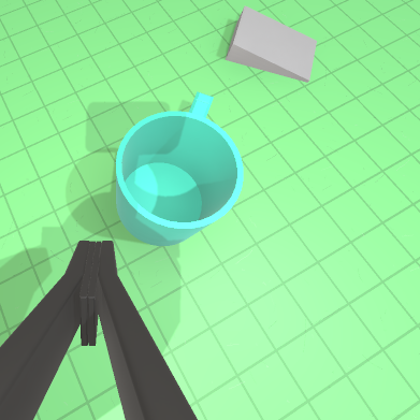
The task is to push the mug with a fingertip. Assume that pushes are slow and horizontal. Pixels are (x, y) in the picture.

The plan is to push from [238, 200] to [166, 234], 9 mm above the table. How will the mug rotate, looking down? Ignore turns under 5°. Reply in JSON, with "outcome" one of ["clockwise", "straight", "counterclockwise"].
{"outcome": "clockwise"}
